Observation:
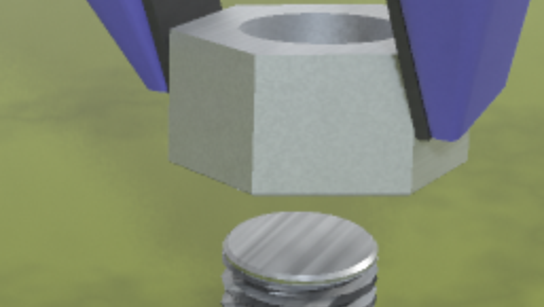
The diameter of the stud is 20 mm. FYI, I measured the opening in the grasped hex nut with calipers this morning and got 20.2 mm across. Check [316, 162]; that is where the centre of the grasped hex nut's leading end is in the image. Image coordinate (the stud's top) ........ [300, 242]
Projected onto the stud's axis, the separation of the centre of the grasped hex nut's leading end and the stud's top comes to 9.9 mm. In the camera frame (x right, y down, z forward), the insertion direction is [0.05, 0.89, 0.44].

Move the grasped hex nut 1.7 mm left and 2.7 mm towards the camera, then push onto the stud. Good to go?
Not yet. Tilt the grasped hex nut's tail end 9.8° towards the camera, pivoting on its lower end. Then make that move, and guide it straight on.

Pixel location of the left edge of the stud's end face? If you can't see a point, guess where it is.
[227, 239]

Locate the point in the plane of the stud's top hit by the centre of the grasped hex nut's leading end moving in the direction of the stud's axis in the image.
[314, 233]

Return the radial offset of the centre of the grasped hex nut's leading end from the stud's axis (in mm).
3.2 mm
